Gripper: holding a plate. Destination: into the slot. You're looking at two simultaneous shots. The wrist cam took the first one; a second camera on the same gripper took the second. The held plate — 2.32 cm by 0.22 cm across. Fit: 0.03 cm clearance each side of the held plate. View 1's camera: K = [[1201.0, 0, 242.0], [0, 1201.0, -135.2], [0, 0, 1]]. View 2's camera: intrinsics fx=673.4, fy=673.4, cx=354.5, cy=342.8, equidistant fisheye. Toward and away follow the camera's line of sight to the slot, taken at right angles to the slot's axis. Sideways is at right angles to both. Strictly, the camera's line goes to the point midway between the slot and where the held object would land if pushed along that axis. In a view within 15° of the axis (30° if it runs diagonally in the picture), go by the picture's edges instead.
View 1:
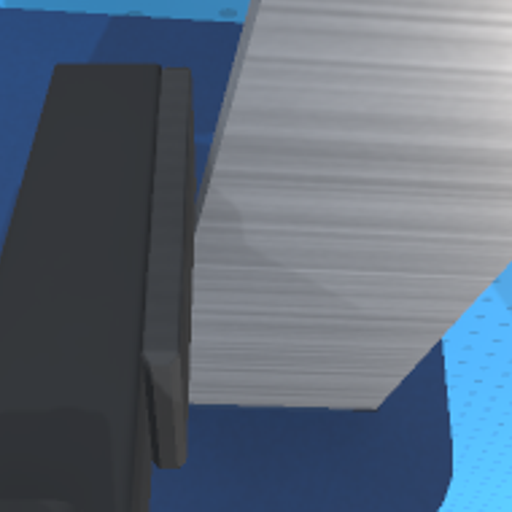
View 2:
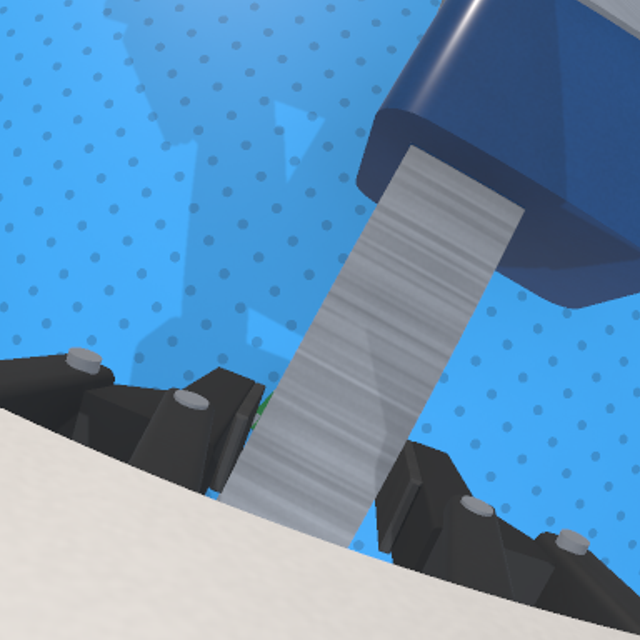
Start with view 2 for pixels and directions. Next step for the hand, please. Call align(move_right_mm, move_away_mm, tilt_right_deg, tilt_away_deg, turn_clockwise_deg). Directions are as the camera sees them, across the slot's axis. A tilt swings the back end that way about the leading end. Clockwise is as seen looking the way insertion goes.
align(0.0, 0.1, 0, 0, 0)
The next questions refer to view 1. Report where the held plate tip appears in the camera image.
[262, 394]
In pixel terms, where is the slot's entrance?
[262, 394]
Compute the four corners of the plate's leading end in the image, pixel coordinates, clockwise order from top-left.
[148, 379], [374, 386], [375, 409], [147, 402]
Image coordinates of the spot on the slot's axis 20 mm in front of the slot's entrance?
[294, 338]
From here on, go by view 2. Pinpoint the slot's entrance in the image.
[468, 177]
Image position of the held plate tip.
[467, 178]
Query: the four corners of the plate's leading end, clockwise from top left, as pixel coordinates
[411, 144], [525, 209], [521, 212], [409, 148]
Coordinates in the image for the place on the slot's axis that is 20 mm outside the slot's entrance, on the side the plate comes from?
[417, 273]
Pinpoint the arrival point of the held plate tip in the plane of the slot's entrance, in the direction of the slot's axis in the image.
[468, 177]
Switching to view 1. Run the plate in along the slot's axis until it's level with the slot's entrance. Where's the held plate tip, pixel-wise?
[262, 394]
